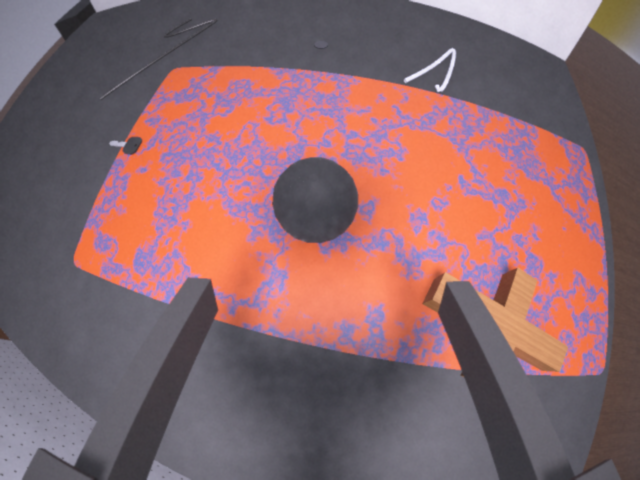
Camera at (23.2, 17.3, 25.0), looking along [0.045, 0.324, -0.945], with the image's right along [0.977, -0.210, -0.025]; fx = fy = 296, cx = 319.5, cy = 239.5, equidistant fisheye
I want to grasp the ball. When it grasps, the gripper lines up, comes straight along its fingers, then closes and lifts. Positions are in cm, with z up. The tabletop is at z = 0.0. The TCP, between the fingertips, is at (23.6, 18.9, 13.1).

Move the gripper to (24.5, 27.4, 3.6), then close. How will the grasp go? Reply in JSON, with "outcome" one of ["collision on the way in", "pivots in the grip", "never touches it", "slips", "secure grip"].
{"outcome": "secure grip"}

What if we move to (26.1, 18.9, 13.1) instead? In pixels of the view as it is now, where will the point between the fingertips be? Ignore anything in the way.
(386, 283)

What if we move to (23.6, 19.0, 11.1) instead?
(328, 302)

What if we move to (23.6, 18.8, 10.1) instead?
(328, 306)

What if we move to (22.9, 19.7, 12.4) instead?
(307, 285)

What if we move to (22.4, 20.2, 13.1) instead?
(293, 273)

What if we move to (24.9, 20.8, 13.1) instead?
(348, 246)

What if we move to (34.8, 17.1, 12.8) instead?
(546, 273)

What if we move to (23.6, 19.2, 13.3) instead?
(326, 289)
